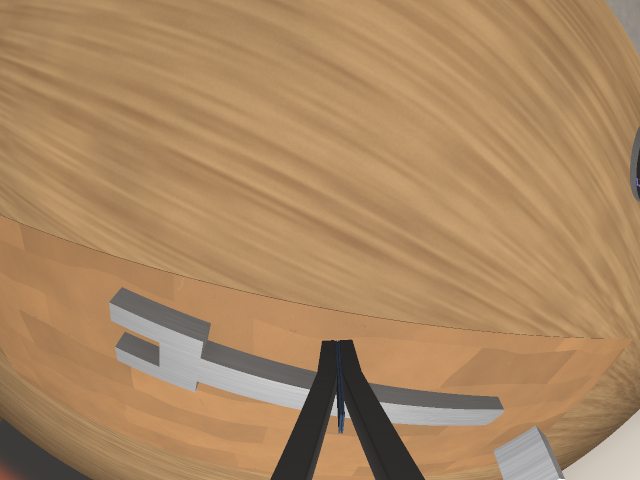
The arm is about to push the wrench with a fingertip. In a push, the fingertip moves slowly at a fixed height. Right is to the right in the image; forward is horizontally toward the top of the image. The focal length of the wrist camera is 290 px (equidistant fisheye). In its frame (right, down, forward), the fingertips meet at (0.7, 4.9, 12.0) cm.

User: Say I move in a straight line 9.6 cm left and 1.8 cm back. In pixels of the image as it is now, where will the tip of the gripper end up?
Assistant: (153, 362)

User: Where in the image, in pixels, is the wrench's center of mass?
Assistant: (324, 394)

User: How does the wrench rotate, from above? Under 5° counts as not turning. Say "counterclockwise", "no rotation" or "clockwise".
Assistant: counterclockwise
